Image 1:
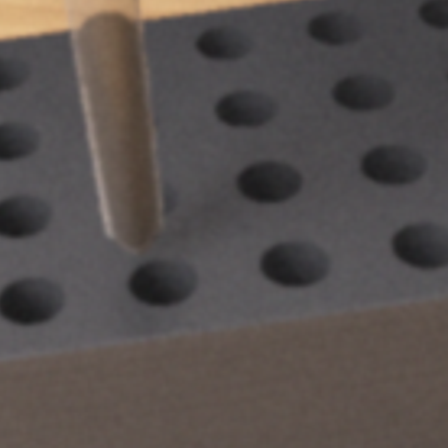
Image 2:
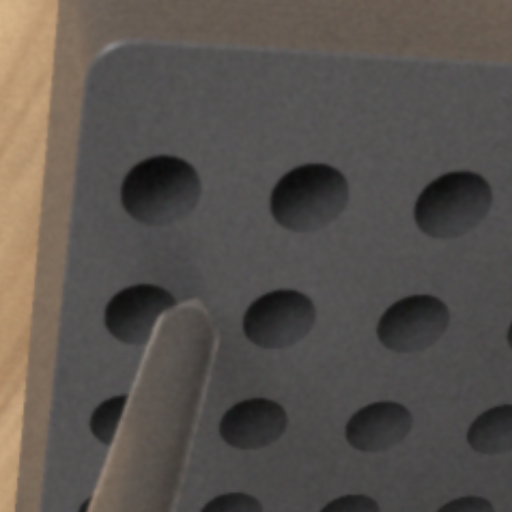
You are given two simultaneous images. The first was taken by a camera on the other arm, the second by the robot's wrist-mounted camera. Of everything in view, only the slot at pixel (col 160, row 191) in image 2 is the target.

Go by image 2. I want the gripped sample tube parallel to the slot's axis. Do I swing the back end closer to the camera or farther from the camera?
Farther
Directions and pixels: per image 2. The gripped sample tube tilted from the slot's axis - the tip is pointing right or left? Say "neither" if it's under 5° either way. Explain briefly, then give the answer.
Tip at (195,305)
30 mm back along its center line: (155,435)
If it were straight, that would be at (237,457)
The difference has a component of 72.8 px left
At about 8.73 px/mm, that's 72.8 / 8.73 = 8.3 mm
Its back end leans asin(8.3 / 30) = 16° that way, so its tip points right
Answer: Right
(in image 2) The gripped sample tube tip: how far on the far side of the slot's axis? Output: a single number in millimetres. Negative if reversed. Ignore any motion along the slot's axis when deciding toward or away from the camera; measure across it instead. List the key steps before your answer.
Image 2: tip at (195,305), slot at (160,191)
Image 1: tip at (138,248), slot at (31,300)
Let g be the gap along the axis, d the offset away from image 2's camera, and s the offset to the right in image 2
s ≈ 0.5 mm
In image 2 it looks 16.4 mm out along the axis: 0.51 g + 0.86 d = 16.4
In image 1 it looks 5.4 mm out along the axis: 0.74 g + 0.24 d + 0.63 s = 5.4
Solving: g = 0.9 mm, d = 18.6 mm
Answer: 18.6
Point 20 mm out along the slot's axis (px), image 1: (15,197)
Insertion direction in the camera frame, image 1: [0.09, 0.73, 0.68]
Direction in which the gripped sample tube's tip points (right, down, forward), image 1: [0.10, 0.46, 0.88]
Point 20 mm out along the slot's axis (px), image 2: (184,278)
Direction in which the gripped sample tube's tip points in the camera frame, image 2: [0.24, -0.48, 0.84]
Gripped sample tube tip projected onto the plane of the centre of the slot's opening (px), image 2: (194,300)
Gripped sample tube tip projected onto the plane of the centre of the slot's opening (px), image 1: (138,253)
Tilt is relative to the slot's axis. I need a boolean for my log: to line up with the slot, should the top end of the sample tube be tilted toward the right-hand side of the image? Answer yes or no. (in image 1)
yes
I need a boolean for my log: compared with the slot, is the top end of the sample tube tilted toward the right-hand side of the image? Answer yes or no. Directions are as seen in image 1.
no
